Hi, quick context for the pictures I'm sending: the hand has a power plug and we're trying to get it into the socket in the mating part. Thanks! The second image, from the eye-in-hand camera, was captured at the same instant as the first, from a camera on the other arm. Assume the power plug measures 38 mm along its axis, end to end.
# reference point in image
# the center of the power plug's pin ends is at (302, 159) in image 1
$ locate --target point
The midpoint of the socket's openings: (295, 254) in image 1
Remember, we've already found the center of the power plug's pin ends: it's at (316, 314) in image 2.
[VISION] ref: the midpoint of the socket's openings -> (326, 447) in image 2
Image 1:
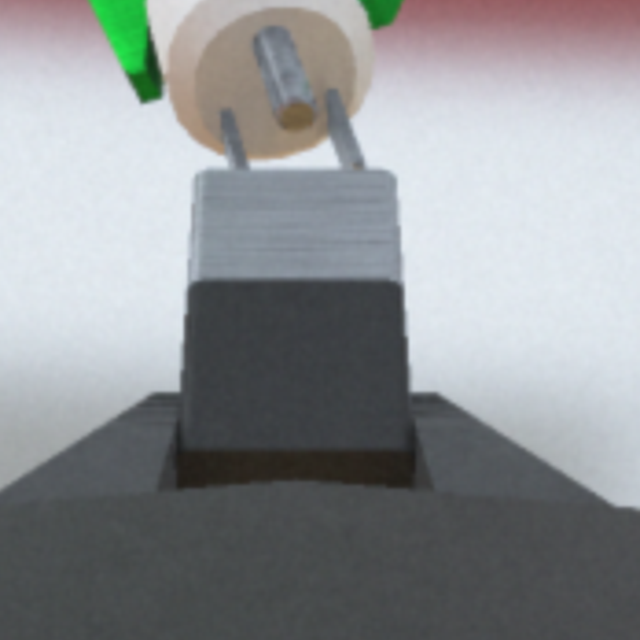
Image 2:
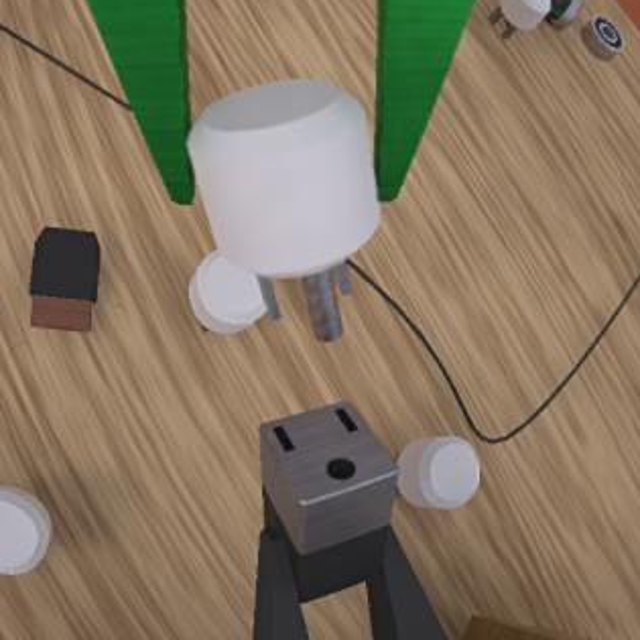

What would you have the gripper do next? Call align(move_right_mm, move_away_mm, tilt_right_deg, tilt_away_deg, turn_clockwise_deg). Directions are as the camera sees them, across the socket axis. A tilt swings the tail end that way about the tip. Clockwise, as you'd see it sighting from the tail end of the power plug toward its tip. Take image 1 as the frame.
align(-0.8, -7.4, 12, -1, -5)

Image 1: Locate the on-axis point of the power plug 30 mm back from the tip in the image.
(252, 15)

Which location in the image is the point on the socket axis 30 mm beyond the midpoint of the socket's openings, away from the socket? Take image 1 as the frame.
(295, 77)

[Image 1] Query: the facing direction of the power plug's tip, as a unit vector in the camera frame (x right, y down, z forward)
[0.21, 0.66, -0.72]

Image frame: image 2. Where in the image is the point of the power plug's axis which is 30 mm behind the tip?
(279, 151)

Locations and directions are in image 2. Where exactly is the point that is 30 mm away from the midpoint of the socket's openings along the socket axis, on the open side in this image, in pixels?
(332, 313)

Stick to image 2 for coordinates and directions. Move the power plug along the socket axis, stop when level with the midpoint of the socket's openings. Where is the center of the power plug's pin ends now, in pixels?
(314, 420)

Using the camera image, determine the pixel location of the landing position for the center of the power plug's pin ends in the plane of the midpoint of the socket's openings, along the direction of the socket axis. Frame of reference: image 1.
(303, 310)
